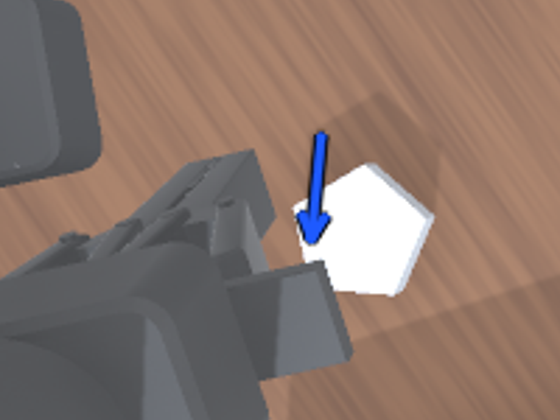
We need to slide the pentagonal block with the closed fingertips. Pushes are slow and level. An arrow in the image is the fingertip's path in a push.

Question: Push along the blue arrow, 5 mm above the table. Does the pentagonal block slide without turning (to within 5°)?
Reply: No
